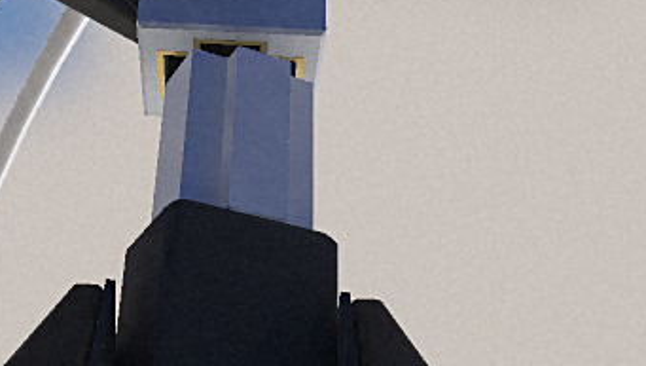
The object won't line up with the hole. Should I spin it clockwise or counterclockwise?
Spin it 22° counterclockwise.
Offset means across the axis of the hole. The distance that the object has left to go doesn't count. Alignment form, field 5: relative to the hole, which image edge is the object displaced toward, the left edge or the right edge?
Right edge
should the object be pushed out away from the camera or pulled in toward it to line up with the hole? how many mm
pushed out away from the camera, 2.1 mm
